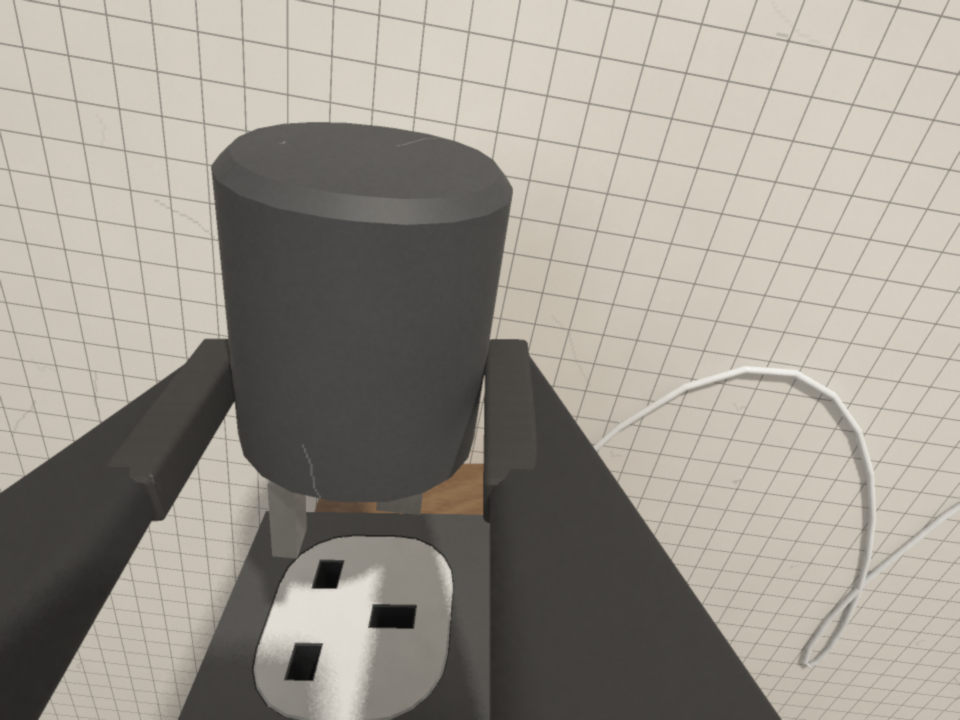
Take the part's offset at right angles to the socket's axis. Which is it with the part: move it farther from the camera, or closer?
Move it farther from the camera, 5 mm.
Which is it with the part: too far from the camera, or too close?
Too close to the camera, 5 mm.
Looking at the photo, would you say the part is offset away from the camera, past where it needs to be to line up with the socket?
No
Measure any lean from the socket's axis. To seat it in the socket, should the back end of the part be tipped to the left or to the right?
left
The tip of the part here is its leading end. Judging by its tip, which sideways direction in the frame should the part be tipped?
Right
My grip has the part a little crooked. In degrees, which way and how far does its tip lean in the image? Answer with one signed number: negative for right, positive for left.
7°
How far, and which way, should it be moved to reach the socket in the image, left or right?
3 mm left
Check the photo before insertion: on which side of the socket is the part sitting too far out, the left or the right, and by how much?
The right, 3 mm
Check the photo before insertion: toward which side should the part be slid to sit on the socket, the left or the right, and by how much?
The left, 3 mm
